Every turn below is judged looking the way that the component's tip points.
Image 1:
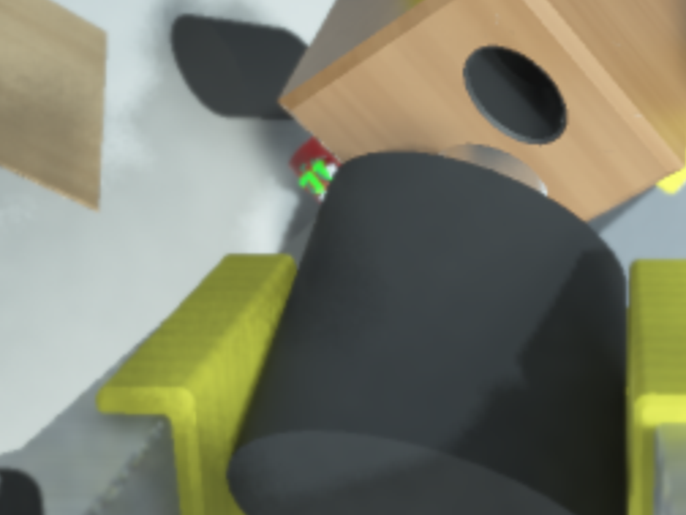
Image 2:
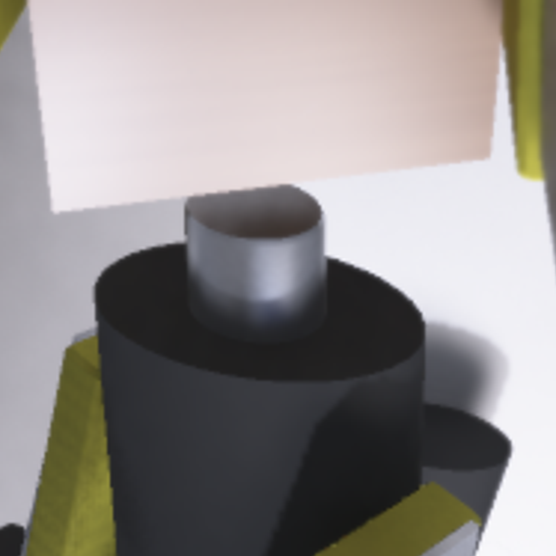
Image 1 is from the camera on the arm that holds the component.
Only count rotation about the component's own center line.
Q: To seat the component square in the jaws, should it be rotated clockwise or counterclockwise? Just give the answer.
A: counterclockwise
